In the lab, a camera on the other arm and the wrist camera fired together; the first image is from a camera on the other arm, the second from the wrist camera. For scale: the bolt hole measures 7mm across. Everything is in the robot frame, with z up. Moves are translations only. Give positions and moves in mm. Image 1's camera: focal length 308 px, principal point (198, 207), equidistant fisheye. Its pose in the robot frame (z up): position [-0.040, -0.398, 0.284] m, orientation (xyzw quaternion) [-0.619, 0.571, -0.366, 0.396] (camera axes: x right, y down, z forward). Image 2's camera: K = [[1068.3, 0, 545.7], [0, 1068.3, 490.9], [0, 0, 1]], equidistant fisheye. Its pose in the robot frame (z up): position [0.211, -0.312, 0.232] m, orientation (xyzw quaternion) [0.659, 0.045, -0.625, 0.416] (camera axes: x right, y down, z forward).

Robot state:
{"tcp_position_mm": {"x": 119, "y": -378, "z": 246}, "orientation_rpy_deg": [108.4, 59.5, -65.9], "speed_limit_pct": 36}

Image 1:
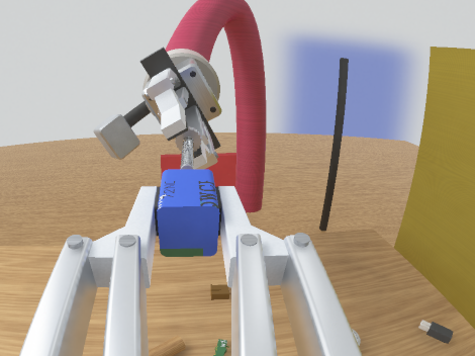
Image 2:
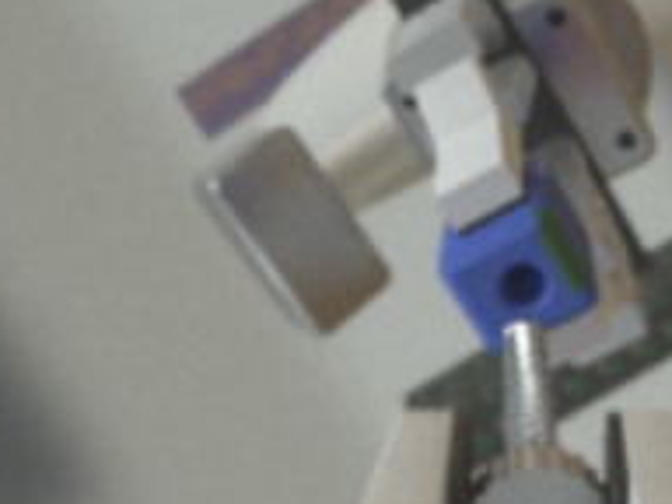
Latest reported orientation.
[108.4, 59.5, -65.9]

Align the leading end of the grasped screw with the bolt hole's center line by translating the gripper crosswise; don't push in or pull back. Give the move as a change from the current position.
{"x": 0, "y": 0, "z": 0}
